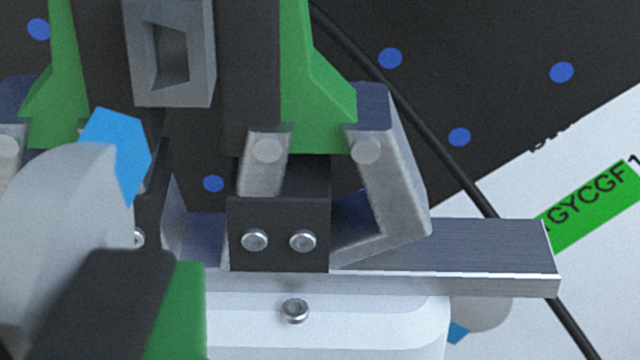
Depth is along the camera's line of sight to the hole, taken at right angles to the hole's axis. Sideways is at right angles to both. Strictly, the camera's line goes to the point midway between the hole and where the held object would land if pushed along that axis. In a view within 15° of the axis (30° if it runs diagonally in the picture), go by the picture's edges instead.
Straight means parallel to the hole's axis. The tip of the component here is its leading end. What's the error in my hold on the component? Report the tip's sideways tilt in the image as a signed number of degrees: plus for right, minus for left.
6°
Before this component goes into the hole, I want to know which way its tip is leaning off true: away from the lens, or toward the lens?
Toward the lens
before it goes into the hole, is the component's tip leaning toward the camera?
yes
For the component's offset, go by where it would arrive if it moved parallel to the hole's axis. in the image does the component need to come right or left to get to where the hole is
right
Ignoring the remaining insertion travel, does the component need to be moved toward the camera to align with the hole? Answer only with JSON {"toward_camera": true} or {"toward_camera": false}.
{"toward_camera": true}
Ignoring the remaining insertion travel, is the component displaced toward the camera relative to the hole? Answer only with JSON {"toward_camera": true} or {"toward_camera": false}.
{"toward_camera": false}
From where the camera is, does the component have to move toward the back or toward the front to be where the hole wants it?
front
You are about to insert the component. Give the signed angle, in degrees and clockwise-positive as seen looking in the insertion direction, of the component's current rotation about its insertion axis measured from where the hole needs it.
-3°
